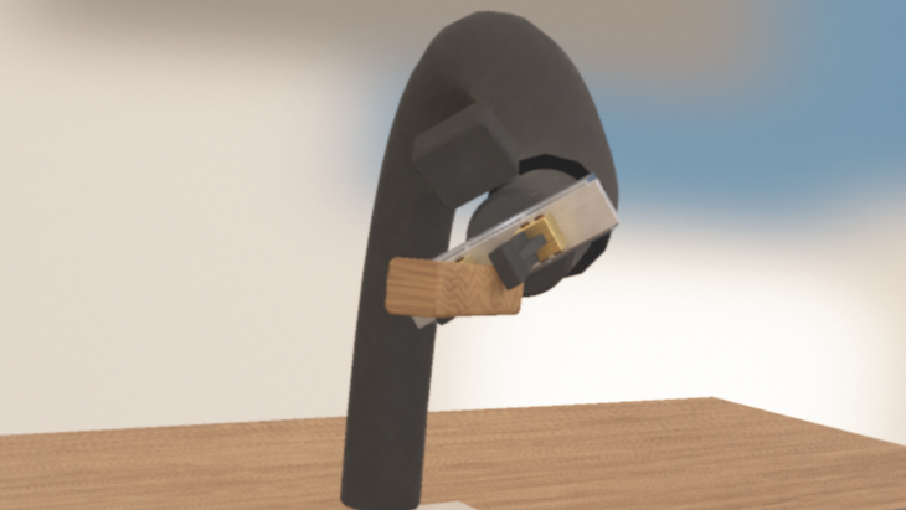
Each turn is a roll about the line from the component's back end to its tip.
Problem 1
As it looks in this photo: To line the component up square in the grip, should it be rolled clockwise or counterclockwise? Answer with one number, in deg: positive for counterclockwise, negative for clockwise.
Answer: +32
